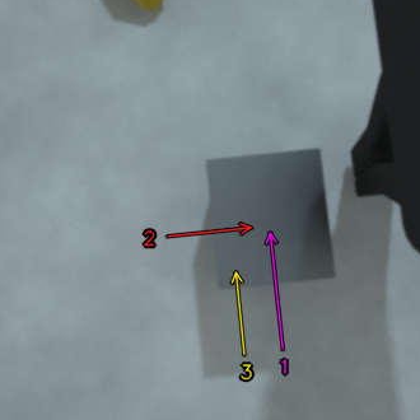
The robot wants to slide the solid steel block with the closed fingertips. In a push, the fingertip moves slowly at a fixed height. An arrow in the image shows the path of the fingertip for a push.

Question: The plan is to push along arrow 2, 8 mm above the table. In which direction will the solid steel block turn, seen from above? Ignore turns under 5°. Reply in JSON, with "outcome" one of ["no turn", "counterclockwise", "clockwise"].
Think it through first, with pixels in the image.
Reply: The push goes from (167, 236) to (250, 227).
In the image, it goes mostly right.
The center of mass is at (267, 223).
The push's line passes through the center of mass.
Pushing right, through the center of mass, slides it with almost no turn.
Answer: {"outcome": "no turn"}
